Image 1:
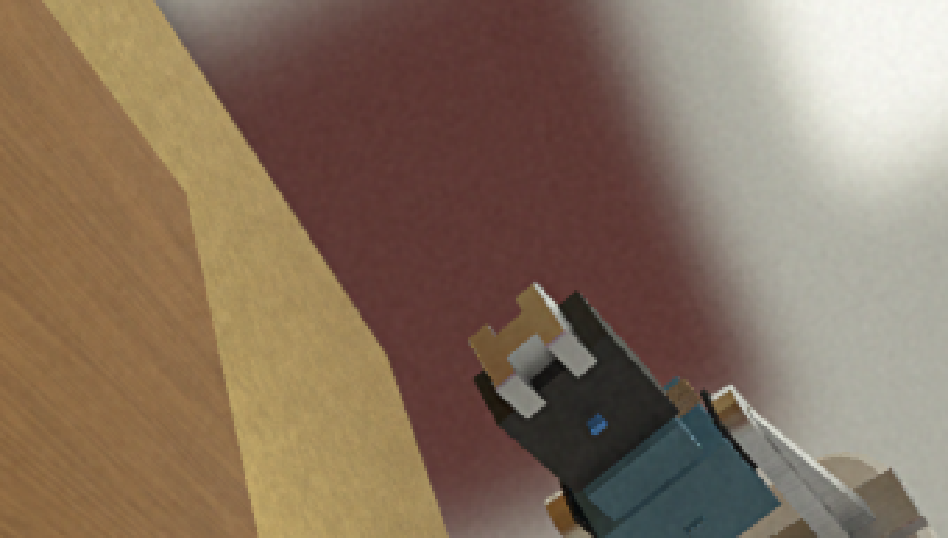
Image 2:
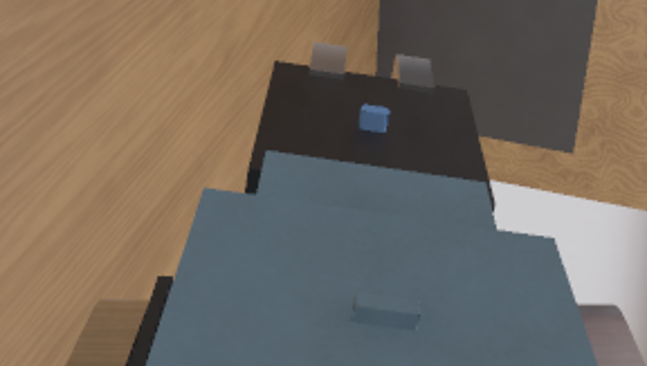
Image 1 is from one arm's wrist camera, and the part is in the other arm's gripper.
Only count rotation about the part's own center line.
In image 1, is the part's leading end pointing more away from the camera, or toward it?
Toward
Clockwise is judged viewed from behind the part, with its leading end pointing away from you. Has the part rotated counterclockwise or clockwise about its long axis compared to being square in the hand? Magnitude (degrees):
Clockwise, 9°
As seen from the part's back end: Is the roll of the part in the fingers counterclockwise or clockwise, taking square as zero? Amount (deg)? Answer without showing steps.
Clockwise, 9°
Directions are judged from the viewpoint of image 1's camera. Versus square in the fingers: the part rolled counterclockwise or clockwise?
Counterclockwise
